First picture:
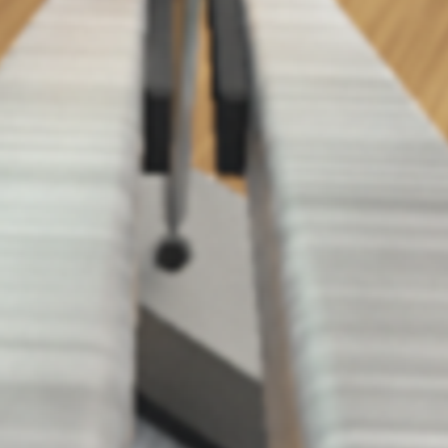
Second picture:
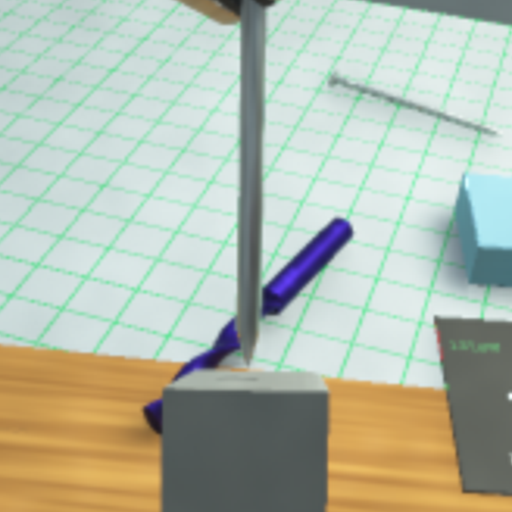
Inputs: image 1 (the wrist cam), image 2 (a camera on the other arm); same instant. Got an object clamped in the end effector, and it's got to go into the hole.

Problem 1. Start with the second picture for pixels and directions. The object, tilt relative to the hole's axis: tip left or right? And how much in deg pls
0°
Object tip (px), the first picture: (172, 234)
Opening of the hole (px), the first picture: (171, 253)
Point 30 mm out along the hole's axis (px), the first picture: (180, 111)
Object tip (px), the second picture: (247, 366)
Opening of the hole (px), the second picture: (235, 378)
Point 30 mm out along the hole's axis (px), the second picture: (239, 147)
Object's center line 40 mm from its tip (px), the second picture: (253, 58)
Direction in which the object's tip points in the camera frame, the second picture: [-0.01, 1.00, 0.07]
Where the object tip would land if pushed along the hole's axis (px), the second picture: (247, 378)
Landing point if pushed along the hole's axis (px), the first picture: (172, 240)
